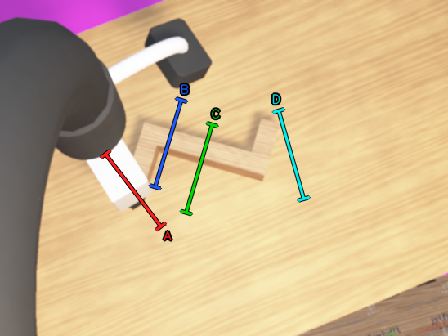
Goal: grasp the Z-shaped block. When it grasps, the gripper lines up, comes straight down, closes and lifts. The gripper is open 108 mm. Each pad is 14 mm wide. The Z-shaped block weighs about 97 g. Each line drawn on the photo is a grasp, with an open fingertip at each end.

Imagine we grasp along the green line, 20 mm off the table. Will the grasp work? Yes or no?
Yes
